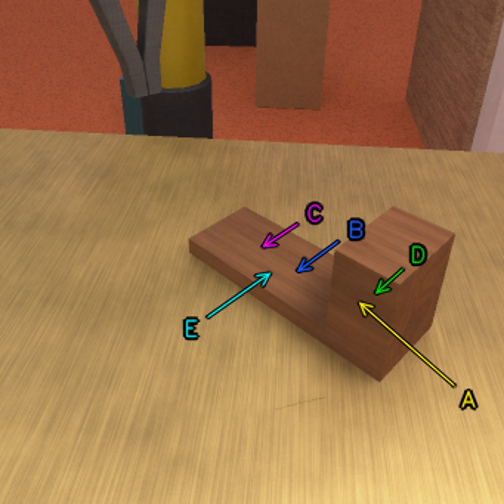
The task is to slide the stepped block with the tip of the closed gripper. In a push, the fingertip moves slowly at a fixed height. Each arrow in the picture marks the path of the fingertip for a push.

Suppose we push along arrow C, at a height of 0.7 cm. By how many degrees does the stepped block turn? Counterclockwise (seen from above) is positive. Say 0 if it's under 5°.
17
